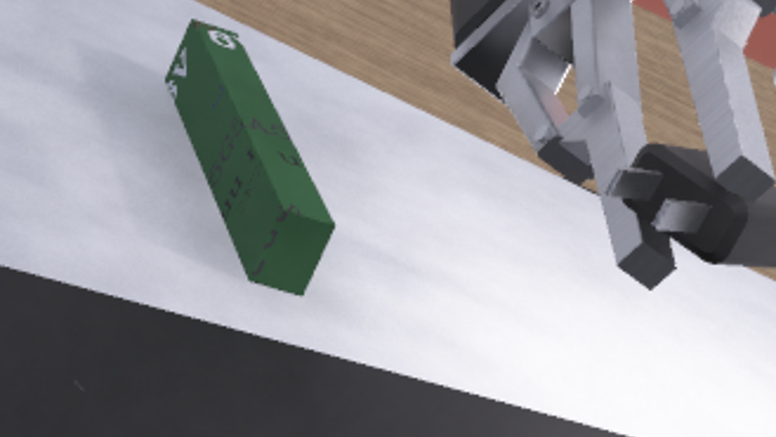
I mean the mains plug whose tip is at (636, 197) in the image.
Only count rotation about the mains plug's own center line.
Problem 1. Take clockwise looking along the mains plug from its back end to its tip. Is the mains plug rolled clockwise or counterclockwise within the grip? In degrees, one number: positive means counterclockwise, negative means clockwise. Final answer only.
-19.8
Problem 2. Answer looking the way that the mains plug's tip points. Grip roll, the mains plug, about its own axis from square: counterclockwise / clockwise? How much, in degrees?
Clockwise, 19.8°
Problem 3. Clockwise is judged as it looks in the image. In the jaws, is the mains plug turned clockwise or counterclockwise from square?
Counterclockwise
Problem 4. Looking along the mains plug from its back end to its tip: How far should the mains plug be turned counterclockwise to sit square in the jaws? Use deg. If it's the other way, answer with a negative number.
19.8
